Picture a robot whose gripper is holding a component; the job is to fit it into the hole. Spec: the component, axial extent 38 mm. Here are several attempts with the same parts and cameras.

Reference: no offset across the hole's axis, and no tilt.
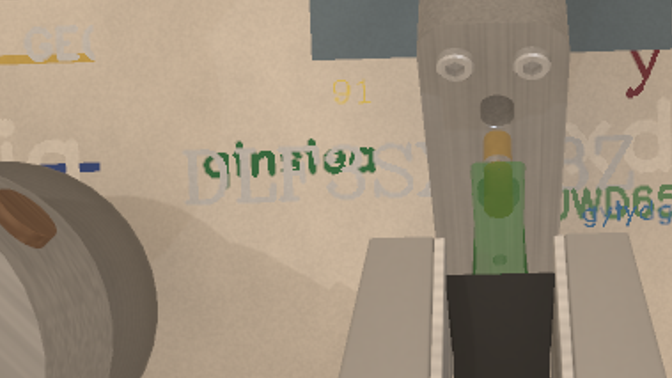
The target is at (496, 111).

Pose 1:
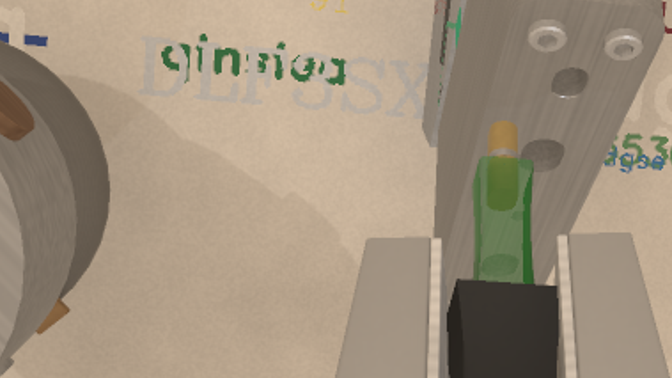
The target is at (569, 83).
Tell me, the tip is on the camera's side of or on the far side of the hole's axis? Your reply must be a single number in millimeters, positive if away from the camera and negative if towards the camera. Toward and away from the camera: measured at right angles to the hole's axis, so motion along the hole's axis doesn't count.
0.7

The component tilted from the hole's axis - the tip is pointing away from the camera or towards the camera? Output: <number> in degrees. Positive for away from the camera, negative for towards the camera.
0

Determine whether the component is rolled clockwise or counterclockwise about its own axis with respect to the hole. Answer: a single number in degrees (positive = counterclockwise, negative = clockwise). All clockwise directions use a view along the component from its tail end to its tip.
1

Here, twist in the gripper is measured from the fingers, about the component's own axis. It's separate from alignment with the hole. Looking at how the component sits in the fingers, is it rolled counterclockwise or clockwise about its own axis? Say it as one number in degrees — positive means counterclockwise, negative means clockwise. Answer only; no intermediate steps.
-10
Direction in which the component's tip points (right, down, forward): [-0.01, -0.84, 0.54]

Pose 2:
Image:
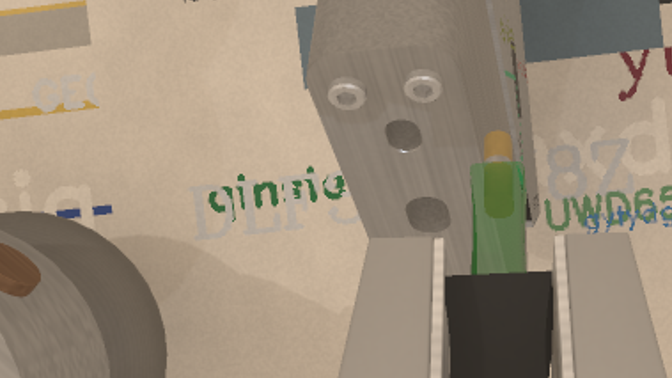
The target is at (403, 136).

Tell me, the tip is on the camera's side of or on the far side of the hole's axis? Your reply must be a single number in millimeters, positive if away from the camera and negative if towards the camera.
-1.7

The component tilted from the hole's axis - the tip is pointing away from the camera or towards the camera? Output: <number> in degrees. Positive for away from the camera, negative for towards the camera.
0

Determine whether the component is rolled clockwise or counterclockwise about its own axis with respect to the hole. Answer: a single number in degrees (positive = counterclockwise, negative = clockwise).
-4

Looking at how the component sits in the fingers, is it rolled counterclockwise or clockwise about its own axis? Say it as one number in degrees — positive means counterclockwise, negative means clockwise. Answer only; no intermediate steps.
3
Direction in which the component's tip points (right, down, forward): [-0.03, -0.77, 0.64]

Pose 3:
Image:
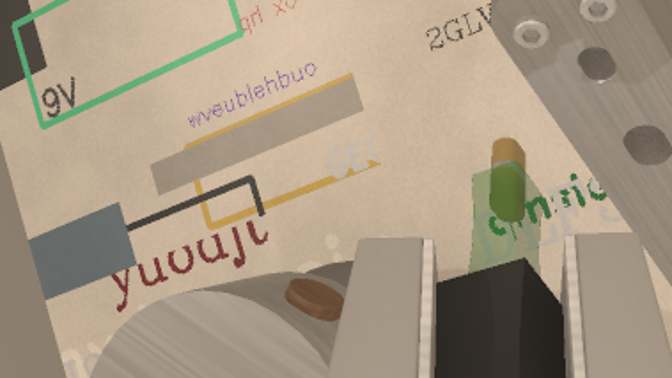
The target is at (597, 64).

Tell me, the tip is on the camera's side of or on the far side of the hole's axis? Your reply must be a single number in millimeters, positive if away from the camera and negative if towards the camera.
3.3

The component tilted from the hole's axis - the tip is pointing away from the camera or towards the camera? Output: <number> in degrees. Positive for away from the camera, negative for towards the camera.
0

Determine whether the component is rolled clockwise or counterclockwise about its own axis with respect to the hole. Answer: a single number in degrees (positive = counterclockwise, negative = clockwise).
-2

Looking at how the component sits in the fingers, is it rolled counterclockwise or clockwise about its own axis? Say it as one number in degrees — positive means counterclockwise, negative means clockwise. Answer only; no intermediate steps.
26
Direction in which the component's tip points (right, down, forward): [0.01, -0.72, 0.69]

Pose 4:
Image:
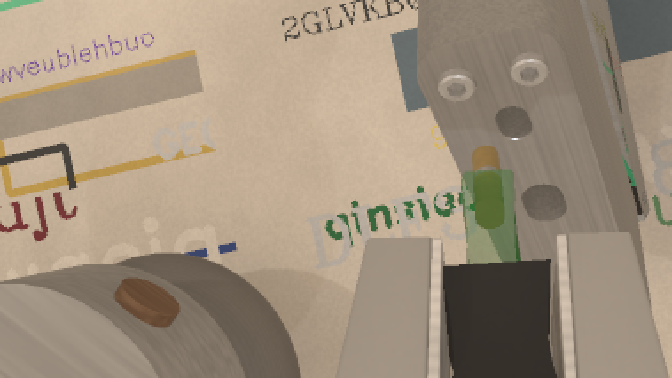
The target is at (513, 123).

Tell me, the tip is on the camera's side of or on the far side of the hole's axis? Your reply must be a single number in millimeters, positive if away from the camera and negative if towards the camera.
0.8

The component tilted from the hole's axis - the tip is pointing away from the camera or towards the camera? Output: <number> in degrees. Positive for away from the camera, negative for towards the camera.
6

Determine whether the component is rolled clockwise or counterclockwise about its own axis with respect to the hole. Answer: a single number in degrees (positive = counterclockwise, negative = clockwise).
-15

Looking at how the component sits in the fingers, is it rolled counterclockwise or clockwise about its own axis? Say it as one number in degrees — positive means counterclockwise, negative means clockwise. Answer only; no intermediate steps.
0
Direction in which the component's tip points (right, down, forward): [-0.08, -0.67, 0.74]

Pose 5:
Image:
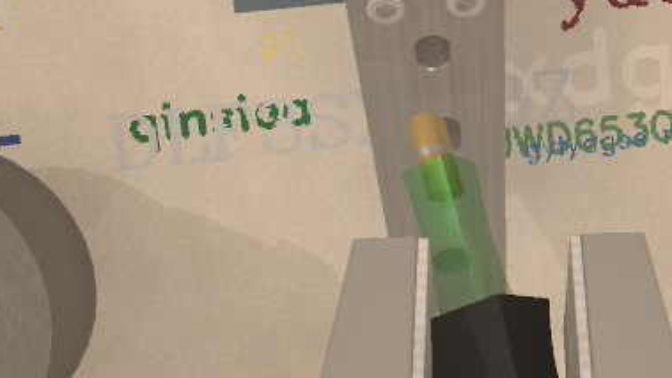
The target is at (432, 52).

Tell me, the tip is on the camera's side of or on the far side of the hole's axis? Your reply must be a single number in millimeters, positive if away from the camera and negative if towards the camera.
0.1

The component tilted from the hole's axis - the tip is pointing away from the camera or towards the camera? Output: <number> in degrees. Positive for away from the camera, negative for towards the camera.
-18

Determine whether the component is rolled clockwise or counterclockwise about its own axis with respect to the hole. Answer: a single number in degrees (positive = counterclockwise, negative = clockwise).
29

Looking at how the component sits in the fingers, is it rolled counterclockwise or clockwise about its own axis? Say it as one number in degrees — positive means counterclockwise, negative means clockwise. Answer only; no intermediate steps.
26
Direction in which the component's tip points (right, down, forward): [-0.28, -0.91, 0.29]

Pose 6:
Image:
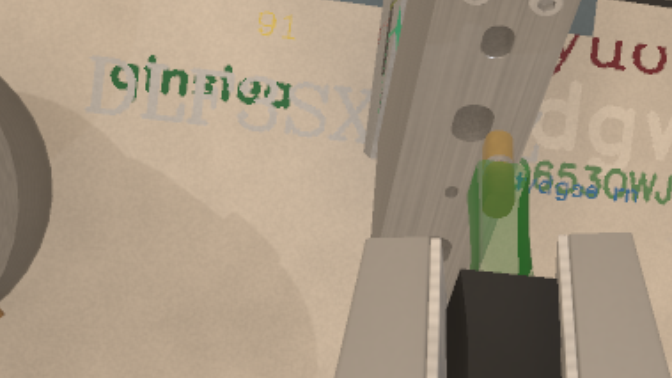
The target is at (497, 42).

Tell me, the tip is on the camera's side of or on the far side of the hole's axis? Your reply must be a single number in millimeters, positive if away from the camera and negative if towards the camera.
-0.1

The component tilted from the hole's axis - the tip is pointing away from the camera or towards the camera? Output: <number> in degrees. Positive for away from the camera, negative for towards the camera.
0

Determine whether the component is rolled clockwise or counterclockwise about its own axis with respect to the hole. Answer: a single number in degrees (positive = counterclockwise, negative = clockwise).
0

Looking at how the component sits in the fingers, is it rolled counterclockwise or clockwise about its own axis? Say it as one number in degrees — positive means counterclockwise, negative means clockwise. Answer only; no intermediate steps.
-13
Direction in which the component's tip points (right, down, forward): [-0.04, -0.77, 0.63]

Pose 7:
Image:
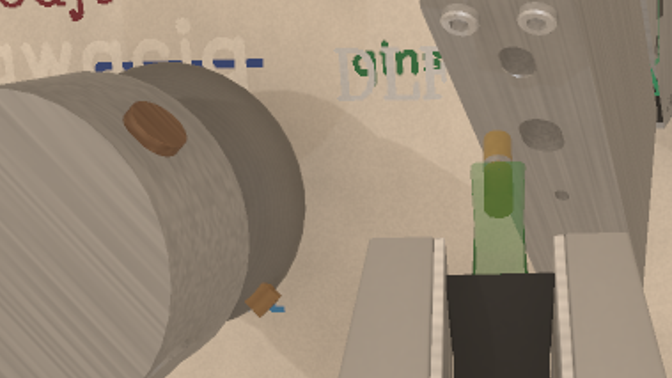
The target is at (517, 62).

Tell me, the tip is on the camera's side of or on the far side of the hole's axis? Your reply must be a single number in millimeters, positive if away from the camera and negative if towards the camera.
5.5

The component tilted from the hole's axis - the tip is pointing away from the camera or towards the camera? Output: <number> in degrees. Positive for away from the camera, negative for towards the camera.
10

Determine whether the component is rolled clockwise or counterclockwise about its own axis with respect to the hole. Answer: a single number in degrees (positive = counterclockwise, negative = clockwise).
-11

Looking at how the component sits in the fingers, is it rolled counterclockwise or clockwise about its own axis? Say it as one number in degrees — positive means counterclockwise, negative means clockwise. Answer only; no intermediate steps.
0
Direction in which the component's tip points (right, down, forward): [-0.04, -0.77, 0.63]
